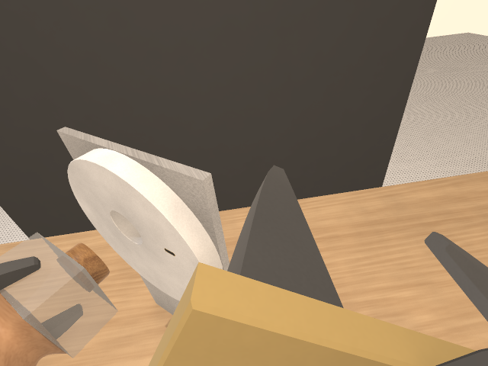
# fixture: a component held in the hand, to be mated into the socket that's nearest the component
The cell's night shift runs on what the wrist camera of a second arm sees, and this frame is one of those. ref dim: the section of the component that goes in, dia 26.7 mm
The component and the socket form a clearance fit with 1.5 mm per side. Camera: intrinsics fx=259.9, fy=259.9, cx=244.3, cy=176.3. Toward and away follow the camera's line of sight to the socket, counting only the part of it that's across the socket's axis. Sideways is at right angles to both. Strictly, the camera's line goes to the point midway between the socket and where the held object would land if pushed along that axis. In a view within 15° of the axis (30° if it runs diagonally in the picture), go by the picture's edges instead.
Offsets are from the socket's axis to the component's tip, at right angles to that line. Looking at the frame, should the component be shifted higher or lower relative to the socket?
Higher
